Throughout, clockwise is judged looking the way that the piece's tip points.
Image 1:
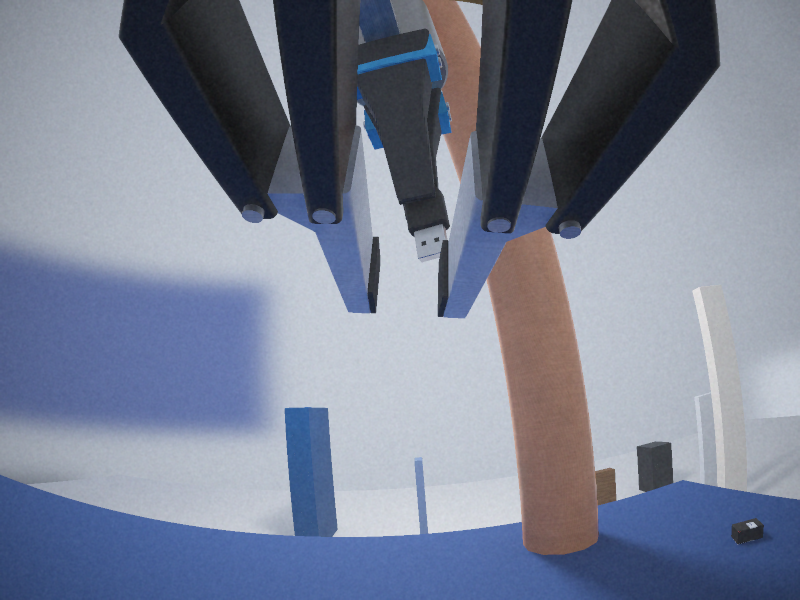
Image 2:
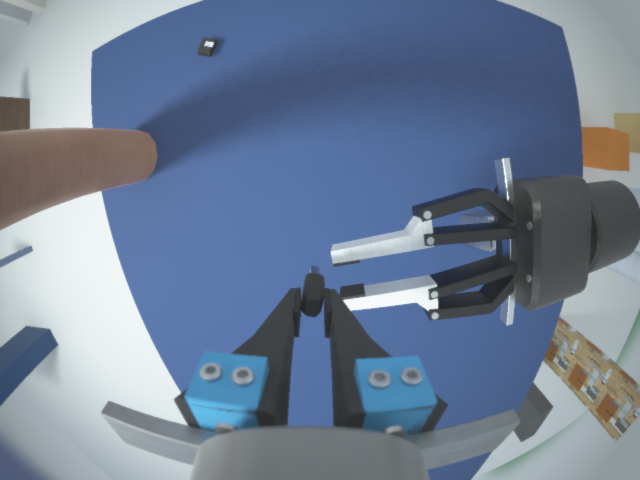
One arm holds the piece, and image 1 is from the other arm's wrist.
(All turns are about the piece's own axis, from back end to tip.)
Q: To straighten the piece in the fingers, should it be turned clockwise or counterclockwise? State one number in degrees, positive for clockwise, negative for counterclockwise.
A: -9
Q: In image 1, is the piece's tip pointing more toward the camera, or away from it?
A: toward
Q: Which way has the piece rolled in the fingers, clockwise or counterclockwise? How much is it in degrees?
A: clockwise, 9°
